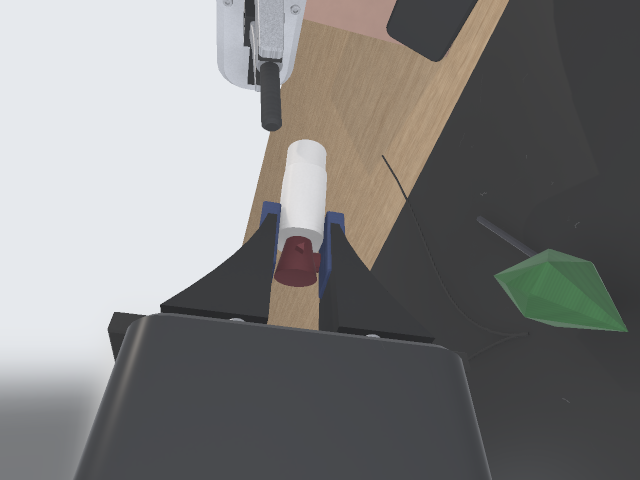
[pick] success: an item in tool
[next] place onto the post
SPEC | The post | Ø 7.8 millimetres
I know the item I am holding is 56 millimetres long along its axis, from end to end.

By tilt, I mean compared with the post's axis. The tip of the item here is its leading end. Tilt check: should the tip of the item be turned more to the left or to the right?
left
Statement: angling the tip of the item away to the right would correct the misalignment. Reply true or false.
false
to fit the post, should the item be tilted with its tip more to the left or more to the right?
left
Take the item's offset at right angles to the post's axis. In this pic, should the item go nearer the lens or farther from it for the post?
Nearer
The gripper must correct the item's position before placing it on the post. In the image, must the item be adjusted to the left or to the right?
To the left
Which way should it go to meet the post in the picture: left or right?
Left
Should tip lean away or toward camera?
toward
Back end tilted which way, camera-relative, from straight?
Toward the camera.
